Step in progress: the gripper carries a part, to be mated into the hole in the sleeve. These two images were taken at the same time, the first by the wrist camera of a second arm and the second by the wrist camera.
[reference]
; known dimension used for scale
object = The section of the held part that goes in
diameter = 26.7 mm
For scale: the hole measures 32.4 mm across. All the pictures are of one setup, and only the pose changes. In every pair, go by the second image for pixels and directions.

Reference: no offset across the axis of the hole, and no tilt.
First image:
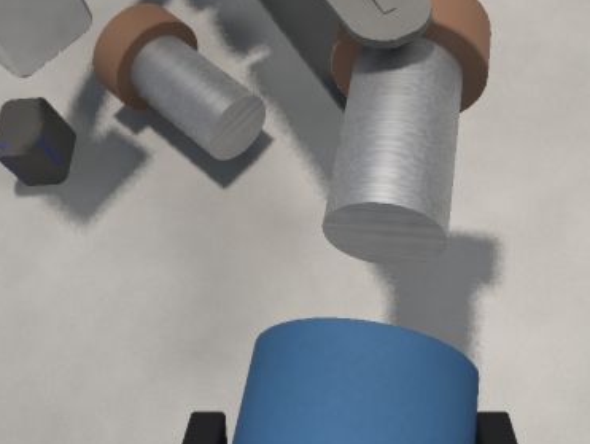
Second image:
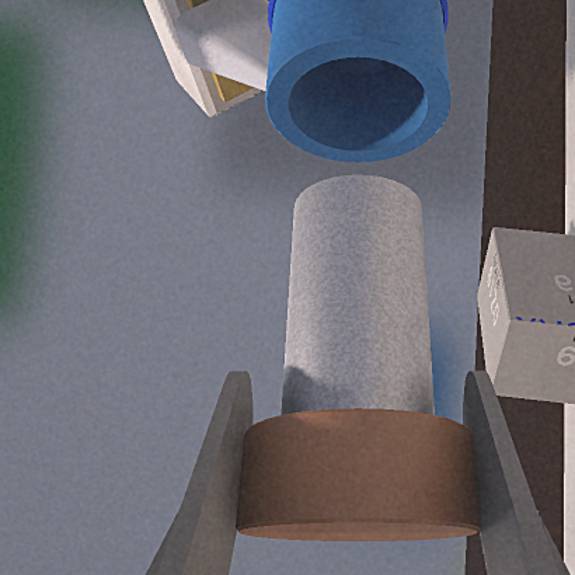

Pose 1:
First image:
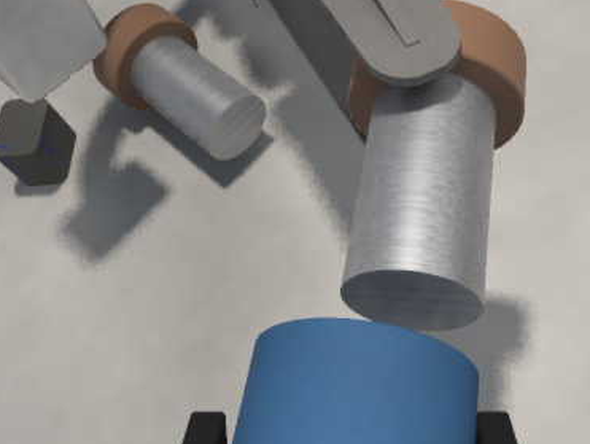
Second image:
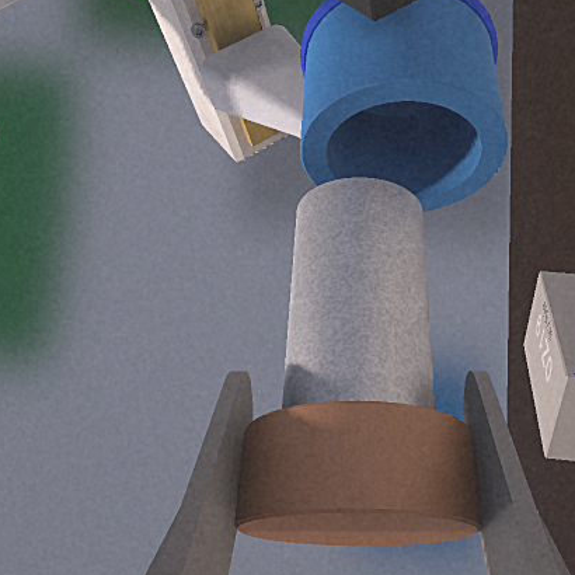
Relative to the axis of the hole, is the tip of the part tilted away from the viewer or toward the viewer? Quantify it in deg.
Toward, 0.2°
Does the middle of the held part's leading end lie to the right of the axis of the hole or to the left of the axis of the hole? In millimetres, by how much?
Left, 9.4 mm
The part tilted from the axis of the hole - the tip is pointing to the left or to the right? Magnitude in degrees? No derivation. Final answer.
Right, 0.3°
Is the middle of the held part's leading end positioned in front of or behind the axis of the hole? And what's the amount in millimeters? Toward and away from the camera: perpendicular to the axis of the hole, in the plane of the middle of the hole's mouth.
Behind, 8.1 mm
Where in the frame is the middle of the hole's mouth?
(403, 156)
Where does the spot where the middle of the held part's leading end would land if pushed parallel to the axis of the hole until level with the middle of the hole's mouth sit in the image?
(359, 181)
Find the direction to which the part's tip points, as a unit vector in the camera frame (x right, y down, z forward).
[0.01, -0.83, 0.56]
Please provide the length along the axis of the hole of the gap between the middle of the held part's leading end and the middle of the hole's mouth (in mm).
9.2 mm

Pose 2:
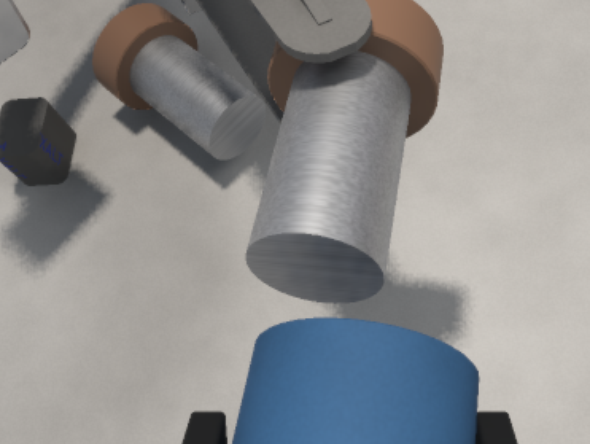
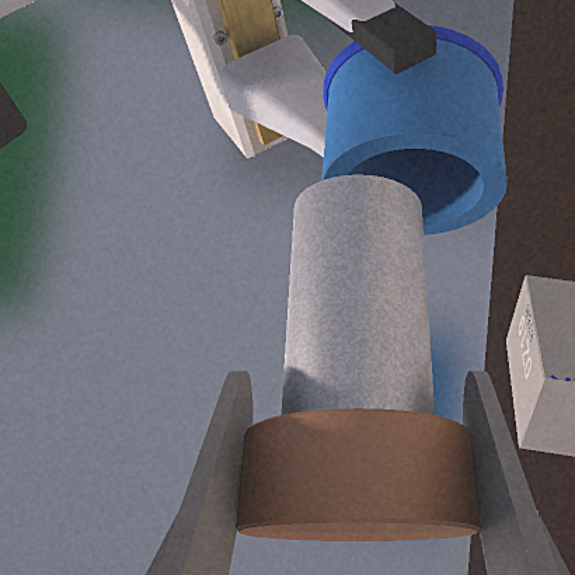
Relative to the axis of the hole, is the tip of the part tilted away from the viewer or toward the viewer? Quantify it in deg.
Toward, 0.2°
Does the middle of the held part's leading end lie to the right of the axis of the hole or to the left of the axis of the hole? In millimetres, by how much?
Left, 12.1 mm
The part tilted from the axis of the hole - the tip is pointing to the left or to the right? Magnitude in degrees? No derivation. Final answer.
Left, 2.1°
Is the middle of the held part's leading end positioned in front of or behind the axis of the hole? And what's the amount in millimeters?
In front, 10.8 mm
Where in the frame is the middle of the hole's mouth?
(413, 191)
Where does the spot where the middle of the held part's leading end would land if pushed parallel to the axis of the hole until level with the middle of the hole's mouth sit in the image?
(360, 162)
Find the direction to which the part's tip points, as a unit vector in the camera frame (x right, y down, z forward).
[0.00, -0.86, 0.52]
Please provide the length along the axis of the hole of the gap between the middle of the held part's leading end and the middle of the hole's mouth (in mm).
12.6 mm
